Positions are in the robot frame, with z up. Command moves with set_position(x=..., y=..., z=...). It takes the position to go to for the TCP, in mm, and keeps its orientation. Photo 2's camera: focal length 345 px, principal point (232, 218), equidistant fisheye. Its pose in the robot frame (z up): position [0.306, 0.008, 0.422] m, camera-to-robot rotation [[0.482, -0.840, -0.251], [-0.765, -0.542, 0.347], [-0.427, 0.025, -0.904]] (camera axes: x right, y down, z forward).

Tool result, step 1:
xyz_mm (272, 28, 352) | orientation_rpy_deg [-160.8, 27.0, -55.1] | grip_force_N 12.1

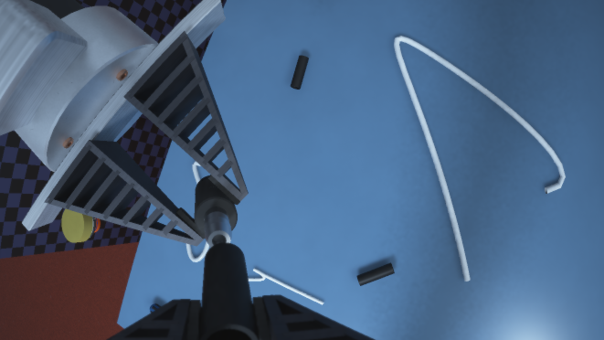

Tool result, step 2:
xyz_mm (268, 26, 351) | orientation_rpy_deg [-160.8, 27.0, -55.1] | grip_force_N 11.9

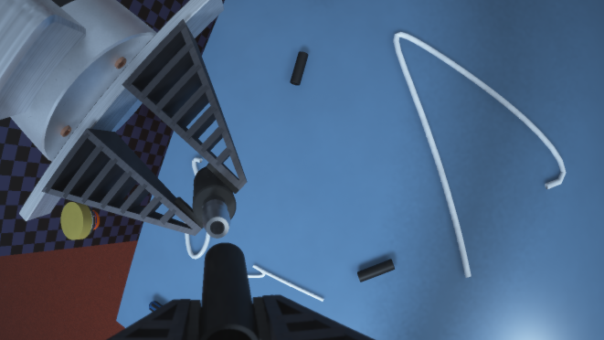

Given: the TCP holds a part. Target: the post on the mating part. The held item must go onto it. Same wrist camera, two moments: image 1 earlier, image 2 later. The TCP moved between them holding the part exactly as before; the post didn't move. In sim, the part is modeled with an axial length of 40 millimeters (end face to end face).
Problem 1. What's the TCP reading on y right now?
26
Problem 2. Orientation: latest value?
[-160.8, 27.0, -55.1]
